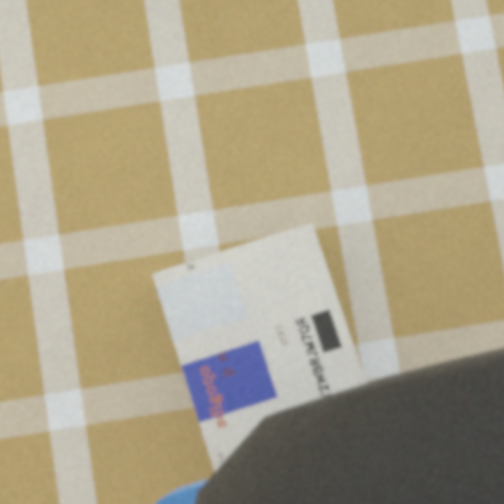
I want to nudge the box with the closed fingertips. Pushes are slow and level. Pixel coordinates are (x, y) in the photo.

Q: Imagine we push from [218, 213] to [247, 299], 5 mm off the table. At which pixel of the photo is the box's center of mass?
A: [266, 357]

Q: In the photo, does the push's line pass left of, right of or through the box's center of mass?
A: Through it

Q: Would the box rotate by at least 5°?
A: No
